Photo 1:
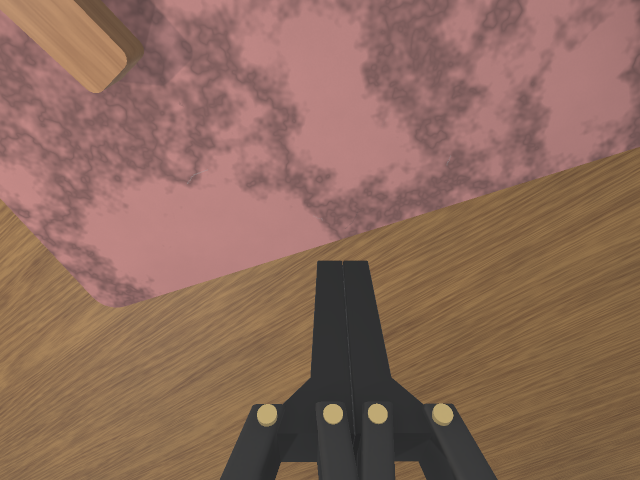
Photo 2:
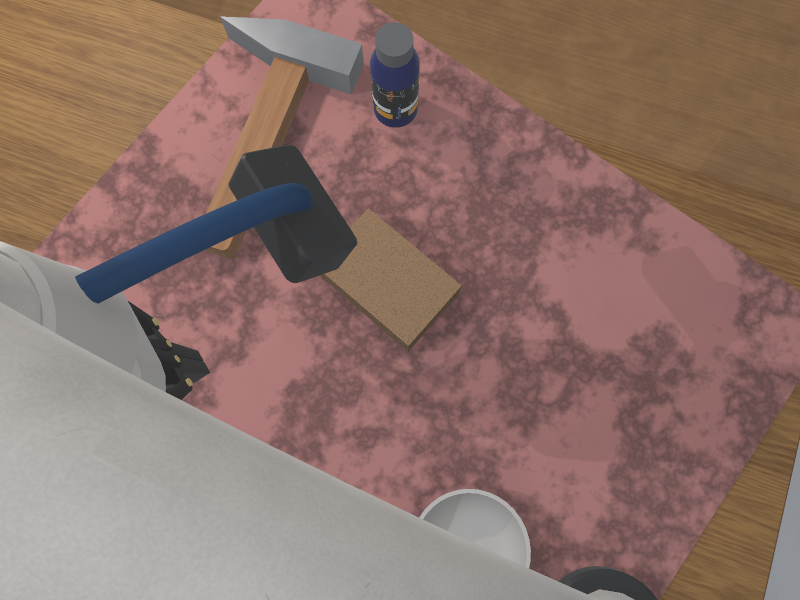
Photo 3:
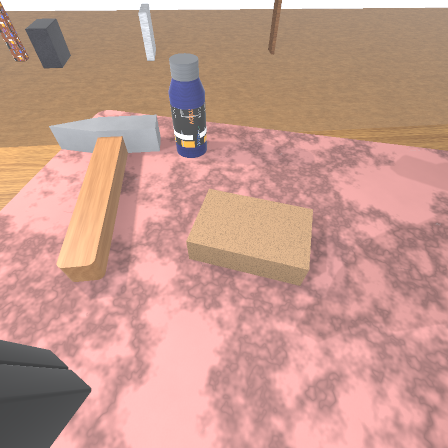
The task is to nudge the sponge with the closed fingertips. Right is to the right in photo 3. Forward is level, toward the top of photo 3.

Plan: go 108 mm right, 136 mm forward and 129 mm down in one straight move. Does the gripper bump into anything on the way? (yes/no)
yes
